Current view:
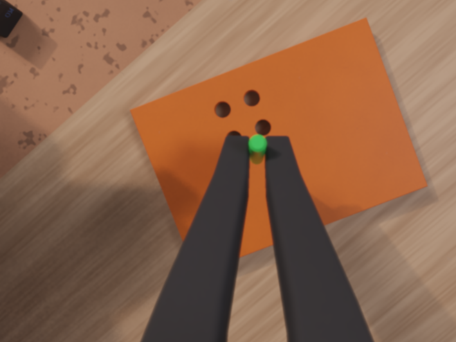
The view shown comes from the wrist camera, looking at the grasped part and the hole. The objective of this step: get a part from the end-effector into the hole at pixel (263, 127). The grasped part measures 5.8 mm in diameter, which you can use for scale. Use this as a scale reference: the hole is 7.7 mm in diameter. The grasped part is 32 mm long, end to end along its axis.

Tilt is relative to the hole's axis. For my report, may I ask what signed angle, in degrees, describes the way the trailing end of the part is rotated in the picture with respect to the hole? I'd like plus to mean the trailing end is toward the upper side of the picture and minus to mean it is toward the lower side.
+12°
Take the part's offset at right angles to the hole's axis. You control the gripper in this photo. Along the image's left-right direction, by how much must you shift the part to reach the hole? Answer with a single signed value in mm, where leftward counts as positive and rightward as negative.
-2.9 mm
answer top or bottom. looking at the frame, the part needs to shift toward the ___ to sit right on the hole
top
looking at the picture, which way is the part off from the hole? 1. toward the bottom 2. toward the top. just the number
1
